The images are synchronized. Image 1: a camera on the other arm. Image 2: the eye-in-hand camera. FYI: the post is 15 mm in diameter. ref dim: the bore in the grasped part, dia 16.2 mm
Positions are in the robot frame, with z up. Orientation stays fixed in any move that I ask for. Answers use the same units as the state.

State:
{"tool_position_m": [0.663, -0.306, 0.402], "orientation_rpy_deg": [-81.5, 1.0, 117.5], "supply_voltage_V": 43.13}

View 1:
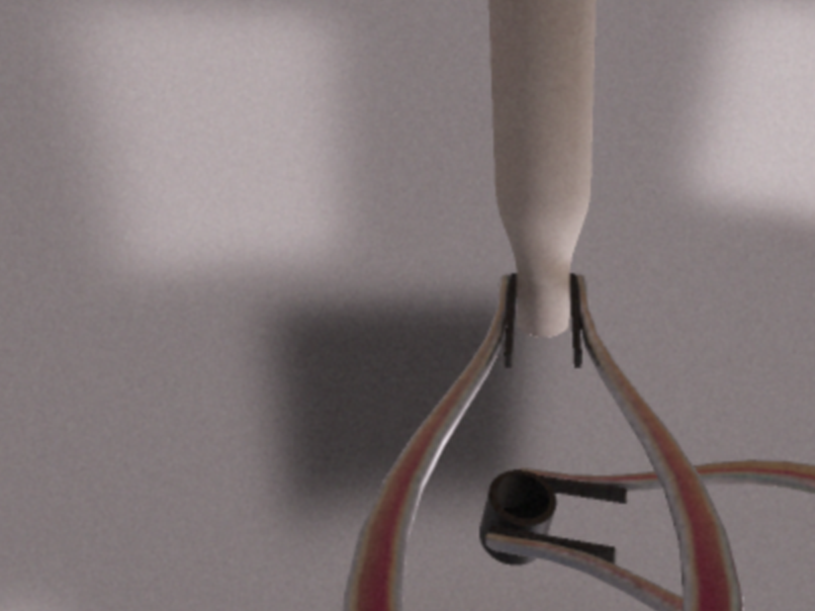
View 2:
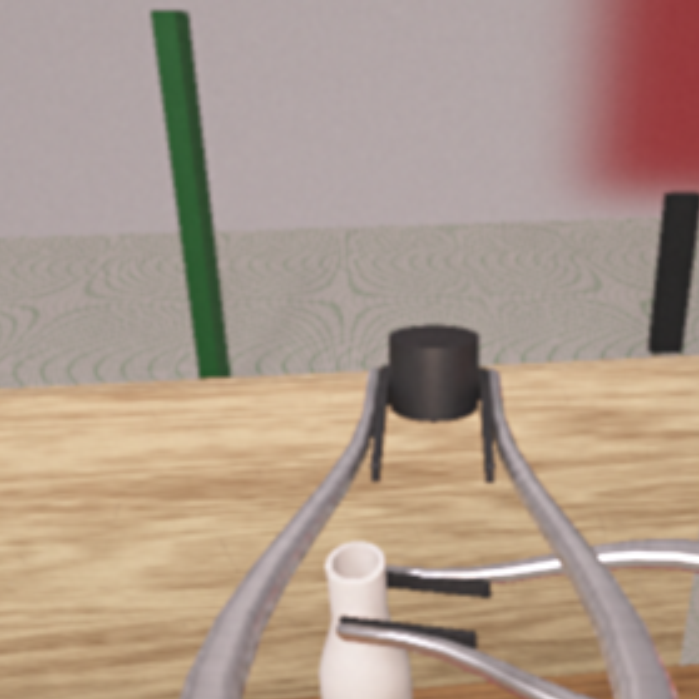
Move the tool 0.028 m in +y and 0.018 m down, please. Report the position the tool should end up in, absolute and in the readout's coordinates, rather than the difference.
[0.663, -0.278, 0.384]
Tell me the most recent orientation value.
[-81.5, 1.0, 117.5]
